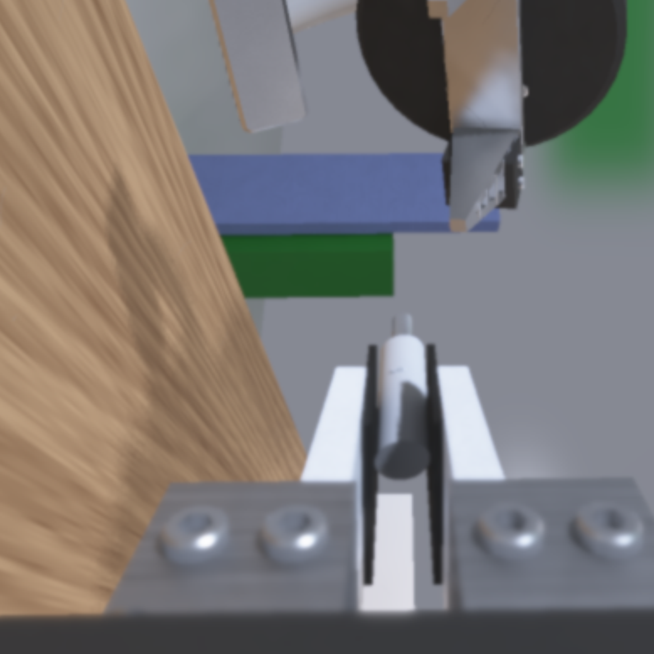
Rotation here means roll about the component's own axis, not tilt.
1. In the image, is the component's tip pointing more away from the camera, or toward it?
Away
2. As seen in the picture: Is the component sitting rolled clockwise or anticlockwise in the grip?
Anticlockwise
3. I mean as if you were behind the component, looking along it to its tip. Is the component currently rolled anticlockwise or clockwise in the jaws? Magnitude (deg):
13 degrees anticlockwise
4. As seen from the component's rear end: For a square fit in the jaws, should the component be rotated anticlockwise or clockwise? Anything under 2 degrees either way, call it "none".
Clockwise
